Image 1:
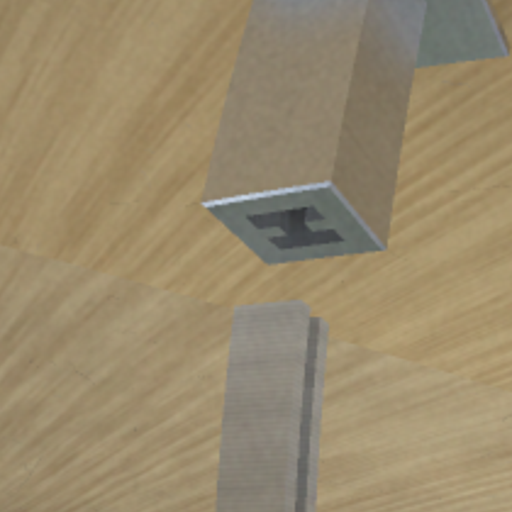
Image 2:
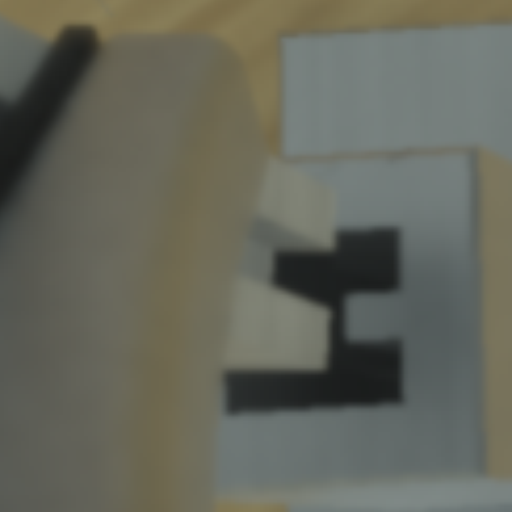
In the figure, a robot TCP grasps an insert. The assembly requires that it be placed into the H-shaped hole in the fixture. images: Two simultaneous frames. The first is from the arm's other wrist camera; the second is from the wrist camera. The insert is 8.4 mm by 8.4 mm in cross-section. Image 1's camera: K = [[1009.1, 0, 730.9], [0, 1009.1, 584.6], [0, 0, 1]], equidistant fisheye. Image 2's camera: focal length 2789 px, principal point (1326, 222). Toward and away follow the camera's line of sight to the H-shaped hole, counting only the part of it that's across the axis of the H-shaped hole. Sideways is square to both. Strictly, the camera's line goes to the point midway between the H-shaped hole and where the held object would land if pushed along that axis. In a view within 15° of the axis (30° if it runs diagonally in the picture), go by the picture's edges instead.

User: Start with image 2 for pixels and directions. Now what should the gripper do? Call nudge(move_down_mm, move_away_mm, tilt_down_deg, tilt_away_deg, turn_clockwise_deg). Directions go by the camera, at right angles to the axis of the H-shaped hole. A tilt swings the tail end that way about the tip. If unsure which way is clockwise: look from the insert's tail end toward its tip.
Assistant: nudge(1.1, 0.2, 3, -1, -3)
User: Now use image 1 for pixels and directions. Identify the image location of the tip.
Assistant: (282, 315)
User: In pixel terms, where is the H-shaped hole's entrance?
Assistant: (295, 228)
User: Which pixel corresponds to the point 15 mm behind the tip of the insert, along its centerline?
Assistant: (270, 444)
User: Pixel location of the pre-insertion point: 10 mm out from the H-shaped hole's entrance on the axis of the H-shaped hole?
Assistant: (283, 307)
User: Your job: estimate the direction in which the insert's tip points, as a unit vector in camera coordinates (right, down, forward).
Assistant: [-0.01, -1.00, 0.09]
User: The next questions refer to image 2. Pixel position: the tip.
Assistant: (240, 279)
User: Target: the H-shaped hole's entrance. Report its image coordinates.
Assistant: (312, 320)
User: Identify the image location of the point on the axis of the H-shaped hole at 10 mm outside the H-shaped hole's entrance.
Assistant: (233, 302)
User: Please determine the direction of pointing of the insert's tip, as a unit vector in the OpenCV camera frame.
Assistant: [0.01, 0.17, 0.98]
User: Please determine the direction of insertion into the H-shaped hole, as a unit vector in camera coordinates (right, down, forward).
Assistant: [0.00, 0.12, 0.99]
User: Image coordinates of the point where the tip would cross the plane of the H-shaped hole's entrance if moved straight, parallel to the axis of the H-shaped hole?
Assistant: (322, 299)
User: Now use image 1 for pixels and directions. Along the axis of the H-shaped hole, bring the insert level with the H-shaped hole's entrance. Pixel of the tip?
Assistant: (295, 233)
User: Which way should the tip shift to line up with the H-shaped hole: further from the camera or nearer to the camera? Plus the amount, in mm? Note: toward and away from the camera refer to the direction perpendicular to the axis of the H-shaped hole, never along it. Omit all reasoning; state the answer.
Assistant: 1.1 mm nearer
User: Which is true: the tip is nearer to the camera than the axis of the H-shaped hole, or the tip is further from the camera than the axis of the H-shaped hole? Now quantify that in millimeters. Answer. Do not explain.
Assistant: 1.1 mm further
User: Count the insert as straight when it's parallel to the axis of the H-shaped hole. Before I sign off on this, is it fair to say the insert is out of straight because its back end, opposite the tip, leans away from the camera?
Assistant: Yes
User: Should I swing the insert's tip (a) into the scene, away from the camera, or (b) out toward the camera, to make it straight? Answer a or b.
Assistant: a
